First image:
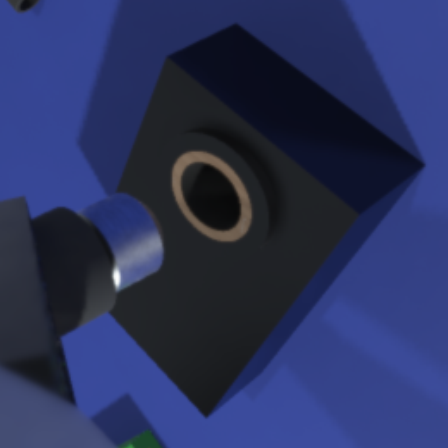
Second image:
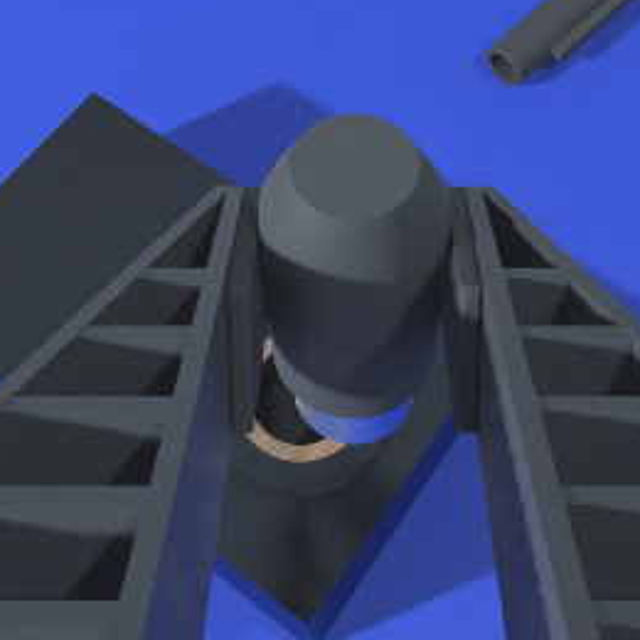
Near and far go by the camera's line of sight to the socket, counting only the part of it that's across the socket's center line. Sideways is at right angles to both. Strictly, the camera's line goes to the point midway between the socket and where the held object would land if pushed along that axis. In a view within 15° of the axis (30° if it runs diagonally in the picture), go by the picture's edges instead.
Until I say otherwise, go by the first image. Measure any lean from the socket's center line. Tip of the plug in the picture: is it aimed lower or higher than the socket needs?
lower
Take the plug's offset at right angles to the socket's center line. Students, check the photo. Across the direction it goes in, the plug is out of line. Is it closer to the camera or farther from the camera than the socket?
Closer
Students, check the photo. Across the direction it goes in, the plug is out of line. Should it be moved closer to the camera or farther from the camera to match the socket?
Farther
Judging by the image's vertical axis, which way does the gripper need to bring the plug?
Down
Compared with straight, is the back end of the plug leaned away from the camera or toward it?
Away from the camera
